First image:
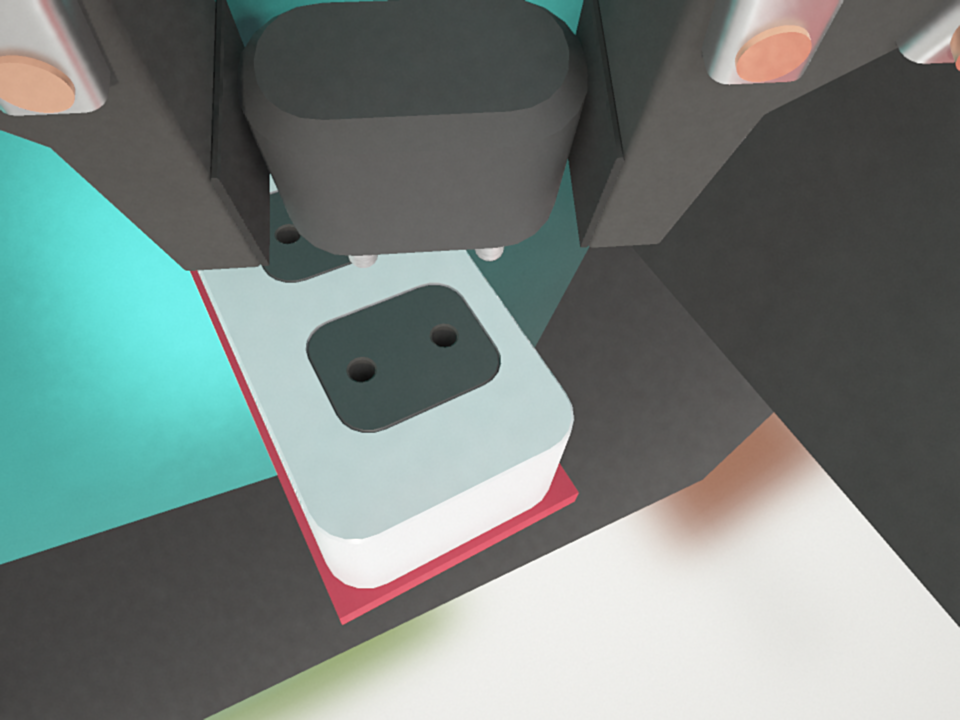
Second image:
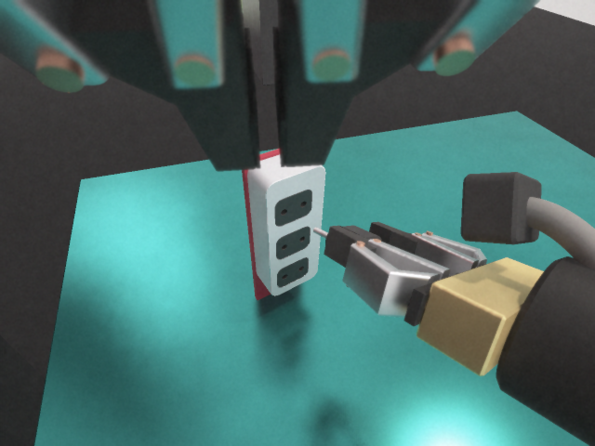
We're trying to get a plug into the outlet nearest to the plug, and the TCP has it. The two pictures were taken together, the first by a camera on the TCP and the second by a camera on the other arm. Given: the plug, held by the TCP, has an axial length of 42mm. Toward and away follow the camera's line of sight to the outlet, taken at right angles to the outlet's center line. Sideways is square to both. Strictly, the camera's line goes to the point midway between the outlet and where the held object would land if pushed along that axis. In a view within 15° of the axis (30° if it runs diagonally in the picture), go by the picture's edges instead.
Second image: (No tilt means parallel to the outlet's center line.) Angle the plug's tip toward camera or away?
toward
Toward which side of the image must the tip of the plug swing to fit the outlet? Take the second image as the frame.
Right
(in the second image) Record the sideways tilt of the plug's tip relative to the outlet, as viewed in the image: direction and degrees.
Left, 15°
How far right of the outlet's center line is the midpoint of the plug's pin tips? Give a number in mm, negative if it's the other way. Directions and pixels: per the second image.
5.5
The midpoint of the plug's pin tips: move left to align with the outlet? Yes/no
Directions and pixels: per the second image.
yes
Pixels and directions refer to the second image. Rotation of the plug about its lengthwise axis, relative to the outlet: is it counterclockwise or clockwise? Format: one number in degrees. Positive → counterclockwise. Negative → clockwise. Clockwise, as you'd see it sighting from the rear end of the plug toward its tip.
-24
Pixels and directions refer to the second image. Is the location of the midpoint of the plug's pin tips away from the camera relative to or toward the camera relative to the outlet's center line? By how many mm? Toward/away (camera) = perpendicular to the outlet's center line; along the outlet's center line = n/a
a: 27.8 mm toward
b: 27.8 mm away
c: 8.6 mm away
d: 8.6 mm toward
d
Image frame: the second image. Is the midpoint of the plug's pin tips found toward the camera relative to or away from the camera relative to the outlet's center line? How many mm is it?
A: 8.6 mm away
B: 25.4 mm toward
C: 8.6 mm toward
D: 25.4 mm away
C
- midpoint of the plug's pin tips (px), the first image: (426, 252)
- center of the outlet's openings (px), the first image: (403, 352)
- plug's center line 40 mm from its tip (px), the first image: (414, 71)
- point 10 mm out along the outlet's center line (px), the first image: (402, 324)
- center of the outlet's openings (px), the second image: (293, 208)
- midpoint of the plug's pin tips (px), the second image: (324, 228)
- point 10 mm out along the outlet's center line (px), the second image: (300, 215)
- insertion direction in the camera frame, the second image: [-0.54, -0.58, 0.61]
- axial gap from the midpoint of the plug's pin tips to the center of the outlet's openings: 41.4 mm
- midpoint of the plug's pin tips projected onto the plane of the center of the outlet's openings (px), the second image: (294, 198)
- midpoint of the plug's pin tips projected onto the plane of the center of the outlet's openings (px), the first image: (426, 389)
